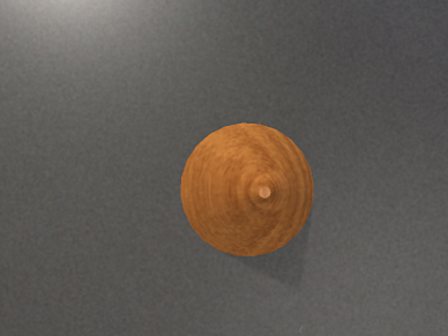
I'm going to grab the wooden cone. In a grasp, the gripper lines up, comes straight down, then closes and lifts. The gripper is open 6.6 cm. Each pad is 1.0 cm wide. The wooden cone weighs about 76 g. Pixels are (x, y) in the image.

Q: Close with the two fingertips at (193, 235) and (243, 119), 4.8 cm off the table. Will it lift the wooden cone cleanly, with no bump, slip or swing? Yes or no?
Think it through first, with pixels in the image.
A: Way in: clear.
Between the pads: nothing. They close 0.3 cm to the side of it.
Answer: No
